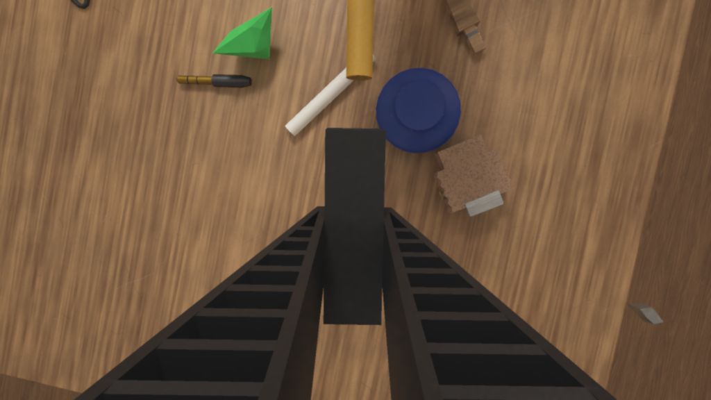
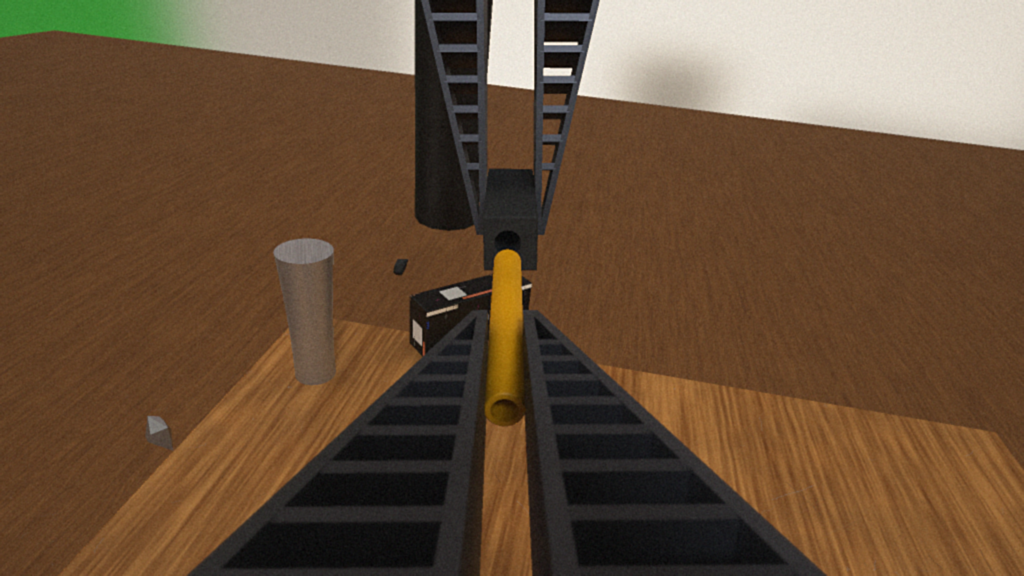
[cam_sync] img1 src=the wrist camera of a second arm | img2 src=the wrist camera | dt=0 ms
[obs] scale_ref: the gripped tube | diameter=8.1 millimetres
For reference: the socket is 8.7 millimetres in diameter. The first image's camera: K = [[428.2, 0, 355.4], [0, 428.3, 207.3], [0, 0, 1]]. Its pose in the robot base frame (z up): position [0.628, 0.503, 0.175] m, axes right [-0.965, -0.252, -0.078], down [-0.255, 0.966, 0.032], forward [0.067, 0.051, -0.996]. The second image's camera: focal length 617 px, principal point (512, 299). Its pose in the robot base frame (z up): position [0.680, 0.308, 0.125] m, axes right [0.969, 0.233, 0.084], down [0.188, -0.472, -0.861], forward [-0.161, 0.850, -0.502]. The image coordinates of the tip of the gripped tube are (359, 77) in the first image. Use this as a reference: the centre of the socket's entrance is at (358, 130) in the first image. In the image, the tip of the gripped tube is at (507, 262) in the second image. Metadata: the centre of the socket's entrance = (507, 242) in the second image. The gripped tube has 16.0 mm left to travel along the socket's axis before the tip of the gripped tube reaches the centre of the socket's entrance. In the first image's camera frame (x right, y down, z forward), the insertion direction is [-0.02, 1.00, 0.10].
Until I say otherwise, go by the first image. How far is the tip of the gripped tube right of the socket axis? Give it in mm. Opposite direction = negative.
0

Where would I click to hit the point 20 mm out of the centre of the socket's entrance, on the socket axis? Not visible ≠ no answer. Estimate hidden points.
(359, 64)

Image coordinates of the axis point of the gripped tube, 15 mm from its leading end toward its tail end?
(360, 27)

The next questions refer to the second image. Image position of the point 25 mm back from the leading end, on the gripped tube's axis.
(506, 299)

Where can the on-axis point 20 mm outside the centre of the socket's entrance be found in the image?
(507, 267)

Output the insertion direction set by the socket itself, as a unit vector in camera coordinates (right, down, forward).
[0.00, -0.45, 0.89]

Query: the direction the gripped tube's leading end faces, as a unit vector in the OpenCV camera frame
[0.00, -0.45, 0.89]

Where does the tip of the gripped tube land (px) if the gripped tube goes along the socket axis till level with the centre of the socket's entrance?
(507, 242)

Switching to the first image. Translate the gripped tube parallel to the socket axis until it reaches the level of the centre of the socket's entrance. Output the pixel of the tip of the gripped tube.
(358, 130)
